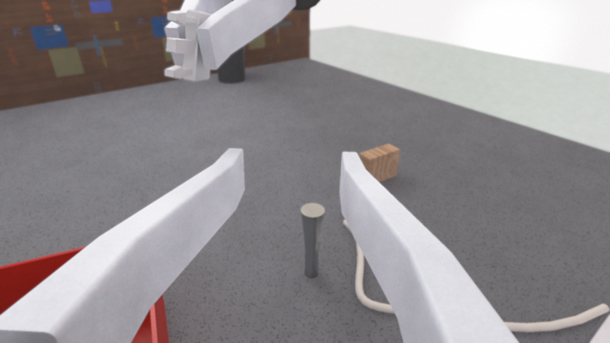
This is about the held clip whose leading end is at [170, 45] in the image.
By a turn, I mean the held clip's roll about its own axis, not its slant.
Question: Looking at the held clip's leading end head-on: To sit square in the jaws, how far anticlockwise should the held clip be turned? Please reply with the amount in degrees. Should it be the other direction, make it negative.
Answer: +7
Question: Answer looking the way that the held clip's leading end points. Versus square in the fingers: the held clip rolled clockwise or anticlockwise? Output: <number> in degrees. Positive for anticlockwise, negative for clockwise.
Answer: +7
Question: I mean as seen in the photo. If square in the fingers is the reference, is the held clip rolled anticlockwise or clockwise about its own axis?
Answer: Clockwise
